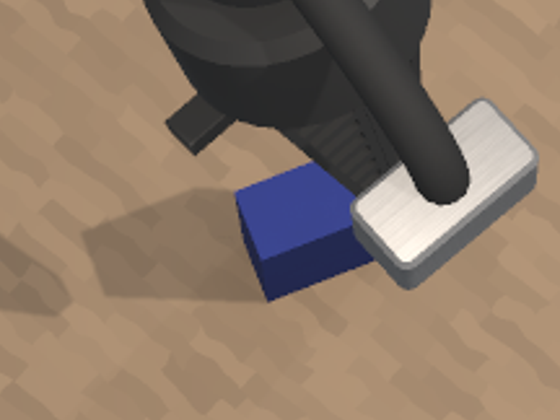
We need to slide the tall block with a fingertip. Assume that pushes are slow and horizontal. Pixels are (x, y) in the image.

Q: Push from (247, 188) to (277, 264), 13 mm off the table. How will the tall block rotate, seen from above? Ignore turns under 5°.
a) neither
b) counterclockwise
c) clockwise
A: b
